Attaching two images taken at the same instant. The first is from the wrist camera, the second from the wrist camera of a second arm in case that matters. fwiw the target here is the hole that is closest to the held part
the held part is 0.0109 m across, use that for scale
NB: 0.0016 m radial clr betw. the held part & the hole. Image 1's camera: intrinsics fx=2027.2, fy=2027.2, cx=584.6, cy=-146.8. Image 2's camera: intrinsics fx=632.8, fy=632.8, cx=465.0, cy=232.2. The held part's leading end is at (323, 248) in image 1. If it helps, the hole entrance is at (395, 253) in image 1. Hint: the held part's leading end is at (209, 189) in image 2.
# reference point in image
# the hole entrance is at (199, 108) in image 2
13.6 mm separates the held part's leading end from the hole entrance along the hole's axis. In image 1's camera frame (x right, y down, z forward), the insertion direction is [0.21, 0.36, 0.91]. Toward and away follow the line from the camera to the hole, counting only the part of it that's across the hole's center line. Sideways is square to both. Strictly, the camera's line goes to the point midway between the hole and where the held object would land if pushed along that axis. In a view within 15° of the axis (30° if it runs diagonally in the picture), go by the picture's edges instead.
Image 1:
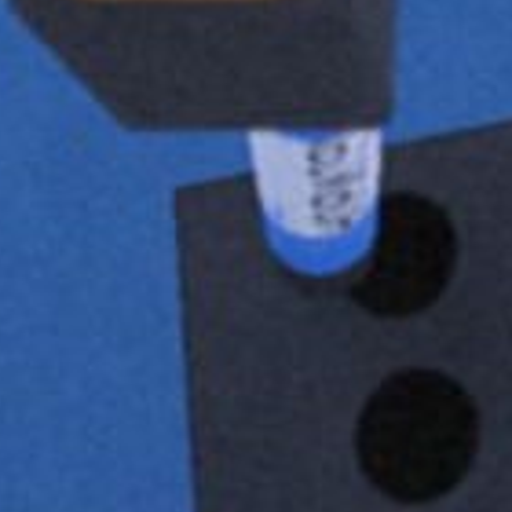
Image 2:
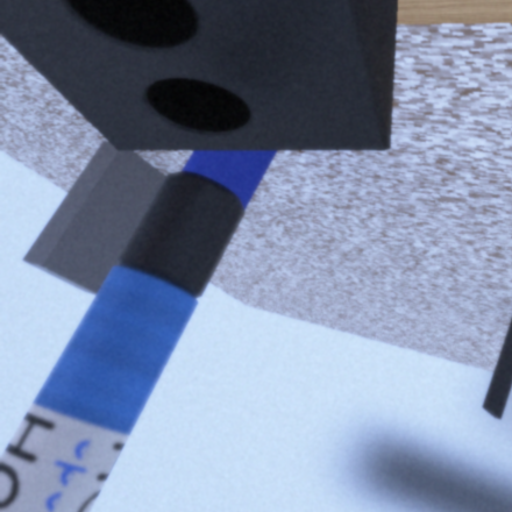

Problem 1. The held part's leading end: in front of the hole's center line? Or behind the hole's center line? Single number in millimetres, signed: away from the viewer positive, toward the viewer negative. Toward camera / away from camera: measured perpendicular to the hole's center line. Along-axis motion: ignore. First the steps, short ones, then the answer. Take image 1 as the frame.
Image 1: leading end at (323, 248), hole at (395, 253)
Image 2: leading end at (209, 189), hole at (199, 108)
Let g be the gap along the axis, d the offset away from image 1's camera, and s the offset downward in image 1
s ≈ 3.4 mm
In image 1 it looks 6.9 mm out along the axis: 0.34 g + 0.94 d - 0.02 s = 6.9
In image 2 it looks 10.3 mm out along the axis: 0.86 g + 0.11 d - 0.5 s = 10.3
Solving: g = 13.6 mm, d = 2.5 mm
Answer: +2.5
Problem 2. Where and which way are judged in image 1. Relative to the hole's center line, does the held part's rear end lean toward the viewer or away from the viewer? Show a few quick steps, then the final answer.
Leading end at (323, 248)
30 mm back along its center line: (318, 183)
If it were straight, that would be at (218, 190)
The difference has a component of 76.0 px toward the viewer
At about 9.79 px/mm, that's 76.0 / 9.79 = 7.8 mm
Its rear end leans asin(7.8 / 30) = 15° that way, so its leading end points away from the viewer
Answer: Toward
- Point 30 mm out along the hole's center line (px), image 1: (306, 199)
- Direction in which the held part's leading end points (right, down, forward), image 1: [-0.10, 0.38, 0.92]
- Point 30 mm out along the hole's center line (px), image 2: (161, 309)
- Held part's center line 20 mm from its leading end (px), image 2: (133, 326)
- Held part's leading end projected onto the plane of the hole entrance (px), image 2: (224, 104)
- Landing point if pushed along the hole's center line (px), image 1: (362, 270)
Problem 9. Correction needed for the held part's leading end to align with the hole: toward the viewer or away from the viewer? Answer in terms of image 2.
Away
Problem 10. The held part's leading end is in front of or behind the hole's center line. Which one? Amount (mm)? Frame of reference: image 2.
2.8 mm in front
